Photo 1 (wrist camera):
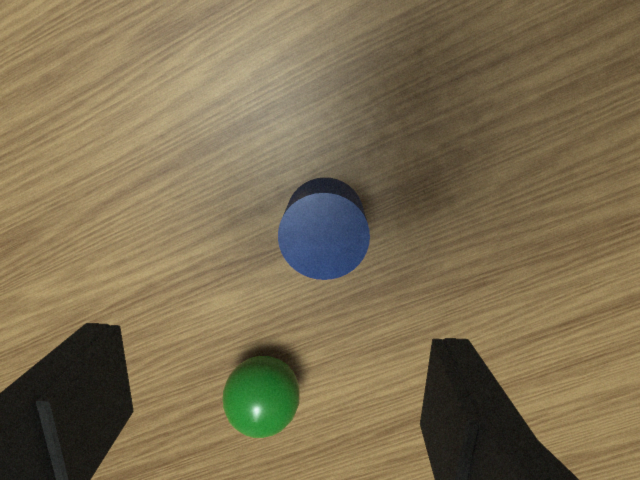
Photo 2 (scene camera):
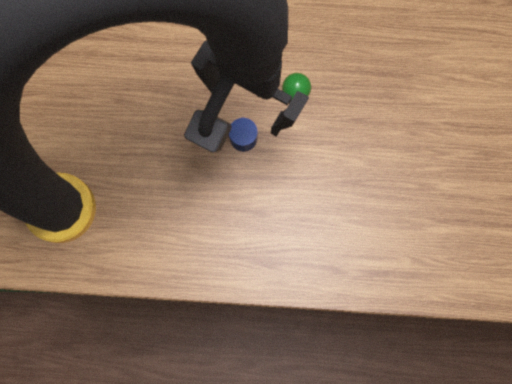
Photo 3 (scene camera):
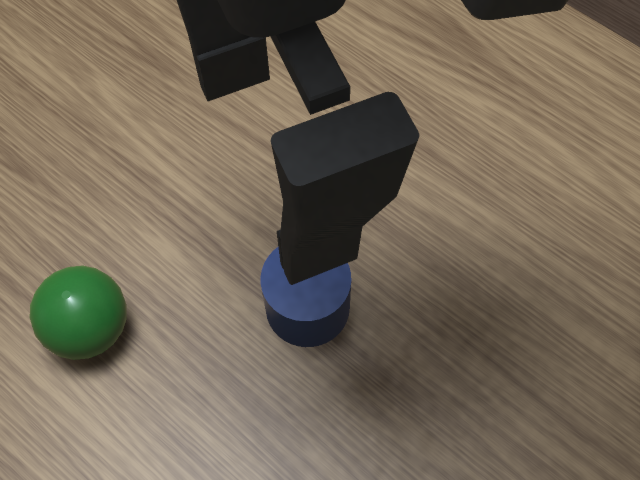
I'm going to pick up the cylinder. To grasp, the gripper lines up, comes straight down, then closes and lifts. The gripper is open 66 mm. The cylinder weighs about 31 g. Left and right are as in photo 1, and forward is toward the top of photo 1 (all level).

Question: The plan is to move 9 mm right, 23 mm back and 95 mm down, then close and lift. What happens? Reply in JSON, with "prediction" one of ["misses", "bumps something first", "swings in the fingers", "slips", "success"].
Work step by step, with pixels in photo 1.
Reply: Open fingertips: (254, 280) and (395, 286)
Their height above the table: 16 mm
Way in: clear.
The fingers overlap it by 16 mm from their tips.
They meet a corner or a slope.
That's too steep for friction to hold.
Answer: {"prediction": "slips"}
